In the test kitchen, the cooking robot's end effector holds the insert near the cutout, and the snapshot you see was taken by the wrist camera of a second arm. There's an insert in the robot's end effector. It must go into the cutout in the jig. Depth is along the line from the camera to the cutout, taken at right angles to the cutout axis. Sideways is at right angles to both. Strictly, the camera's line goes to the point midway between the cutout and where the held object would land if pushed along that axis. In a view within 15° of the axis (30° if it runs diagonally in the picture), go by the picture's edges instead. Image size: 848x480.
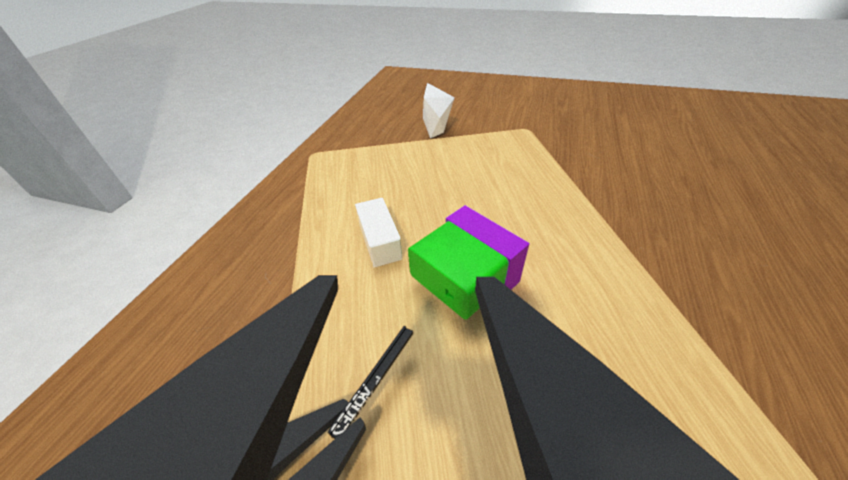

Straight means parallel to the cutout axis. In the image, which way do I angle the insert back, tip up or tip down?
Tip down
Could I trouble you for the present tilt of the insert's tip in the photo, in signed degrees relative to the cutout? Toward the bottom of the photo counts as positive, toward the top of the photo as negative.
-14°
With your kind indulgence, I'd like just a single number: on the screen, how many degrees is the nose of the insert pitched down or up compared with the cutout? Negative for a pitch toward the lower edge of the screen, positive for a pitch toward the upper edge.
+14°
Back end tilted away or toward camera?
toward
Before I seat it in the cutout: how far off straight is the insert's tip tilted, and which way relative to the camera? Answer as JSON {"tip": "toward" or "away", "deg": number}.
{"tip": "away", "deg": 8}
